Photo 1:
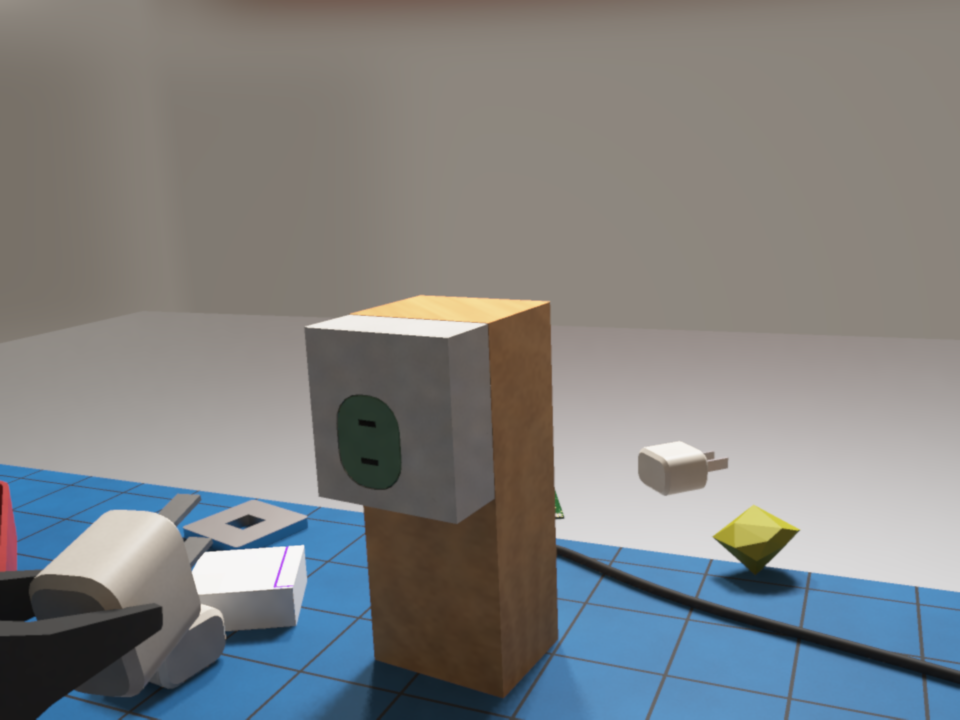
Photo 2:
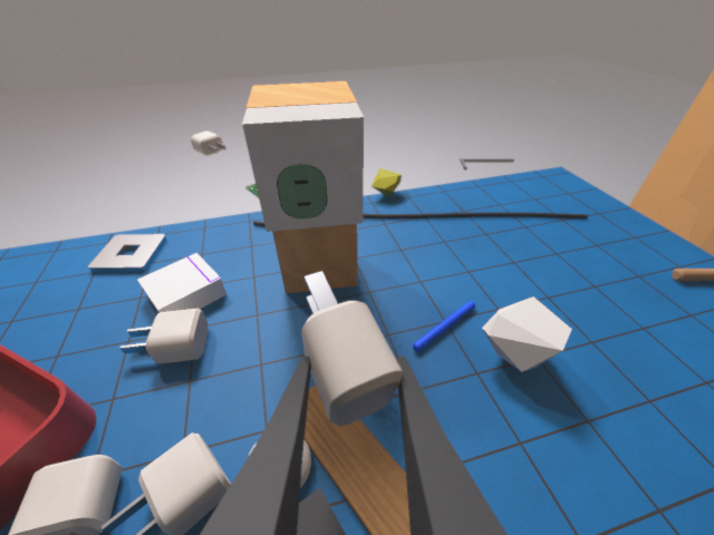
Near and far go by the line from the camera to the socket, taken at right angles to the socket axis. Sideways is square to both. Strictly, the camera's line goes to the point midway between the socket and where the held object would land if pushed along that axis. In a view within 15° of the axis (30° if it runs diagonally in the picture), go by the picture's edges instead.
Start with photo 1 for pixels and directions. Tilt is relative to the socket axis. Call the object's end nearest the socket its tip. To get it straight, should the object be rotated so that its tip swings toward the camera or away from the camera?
Toward the camera
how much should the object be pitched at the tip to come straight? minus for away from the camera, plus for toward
+9.2°
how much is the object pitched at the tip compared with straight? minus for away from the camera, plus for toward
-9.2°
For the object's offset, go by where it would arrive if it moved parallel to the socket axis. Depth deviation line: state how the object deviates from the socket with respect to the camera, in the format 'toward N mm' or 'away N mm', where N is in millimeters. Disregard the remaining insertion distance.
toward 2.5 mm
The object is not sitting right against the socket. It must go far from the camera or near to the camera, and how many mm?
Far from the camera, by 2.5 mm.
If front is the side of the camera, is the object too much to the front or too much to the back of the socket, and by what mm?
Too much to the front, 2.5 mm.
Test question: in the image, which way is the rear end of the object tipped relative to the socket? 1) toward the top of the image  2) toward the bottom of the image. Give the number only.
2
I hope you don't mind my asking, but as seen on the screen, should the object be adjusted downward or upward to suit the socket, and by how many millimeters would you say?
Downward, 1.1 mm
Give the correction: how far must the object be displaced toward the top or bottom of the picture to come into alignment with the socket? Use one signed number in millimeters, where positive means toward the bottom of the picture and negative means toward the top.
+1.1 mm
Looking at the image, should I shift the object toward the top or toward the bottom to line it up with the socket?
Shift it toward the bottom of the image.
